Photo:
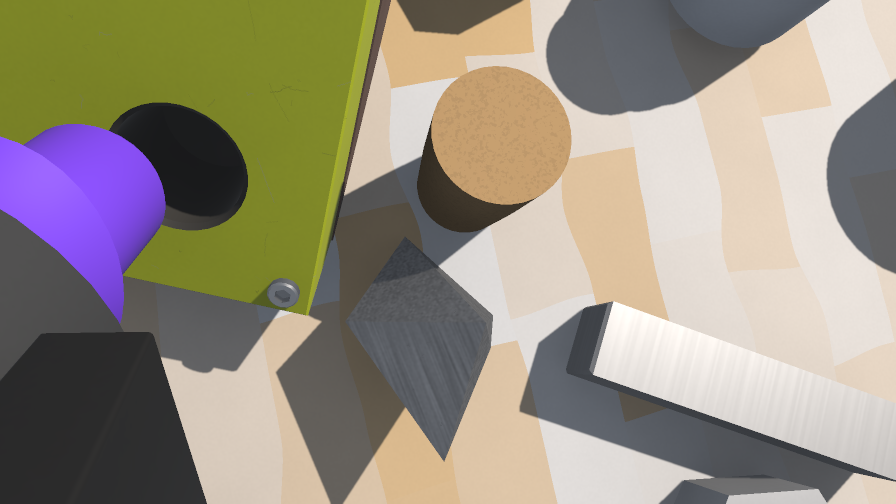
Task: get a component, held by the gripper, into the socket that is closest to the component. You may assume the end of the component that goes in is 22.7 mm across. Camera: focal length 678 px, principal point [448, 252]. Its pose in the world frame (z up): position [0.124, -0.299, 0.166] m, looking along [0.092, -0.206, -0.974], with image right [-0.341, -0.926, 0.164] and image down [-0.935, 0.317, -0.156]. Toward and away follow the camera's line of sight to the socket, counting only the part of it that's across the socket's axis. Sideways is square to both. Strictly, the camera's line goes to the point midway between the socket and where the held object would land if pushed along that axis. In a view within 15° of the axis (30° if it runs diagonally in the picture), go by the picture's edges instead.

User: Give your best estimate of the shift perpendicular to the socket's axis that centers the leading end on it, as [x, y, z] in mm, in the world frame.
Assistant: [-4.9, -6.9, -0.5]
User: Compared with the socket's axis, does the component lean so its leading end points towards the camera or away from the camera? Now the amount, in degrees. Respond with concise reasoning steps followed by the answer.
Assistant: If it were straight, the component would be seen about 39° from end-on
It's seen about 37° from end-on
Its back end leans 39 - 37 = 2° towards the camera, so its leading end points away from the camera
Answer: Away, 2°
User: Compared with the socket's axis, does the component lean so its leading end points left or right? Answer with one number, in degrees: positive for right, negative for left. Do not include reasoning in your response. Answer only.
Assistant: 2
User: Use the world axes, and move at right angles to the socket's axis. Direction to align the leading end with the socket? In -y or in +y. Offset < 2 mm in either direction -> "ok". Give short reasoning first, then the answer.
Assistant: Move right ≈ 7.6 mm, along [-0.77, -0.53, -0.35]
Move away from the camera ≈ -3.7 mm, along [-0.26, 0.77, -0.59]
y: 7.6 × -0.53 + -3.7 × 0.77 = -6.9 mm
Answer: -y
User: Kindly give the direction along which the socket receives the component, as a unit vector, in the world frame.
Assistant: [0.58, -0.36, -0.73]
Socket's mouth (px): [176, 170]
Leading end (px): [97, 188]
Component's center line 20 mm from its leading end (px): [29, 250]
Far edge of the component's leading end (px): [63, 228]
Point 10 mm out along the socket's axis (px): [155, 196]
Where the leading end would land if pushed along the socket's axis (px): [129, 155]
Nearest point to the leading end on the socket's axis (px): [149, 203]
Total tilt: 3°
